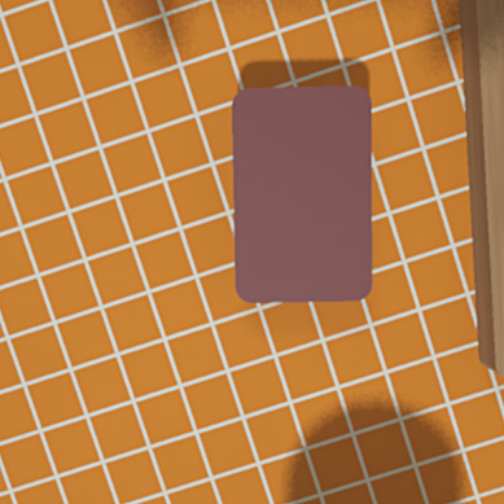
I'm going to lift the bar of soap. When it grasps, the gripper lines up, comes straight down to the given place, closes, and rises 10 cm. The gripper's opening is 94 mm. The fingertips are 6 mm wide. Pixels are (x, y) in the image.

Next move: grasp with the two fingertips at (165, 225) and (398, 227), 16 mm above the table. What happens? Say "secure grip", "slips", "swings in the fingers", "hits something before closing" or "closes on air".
secure grip
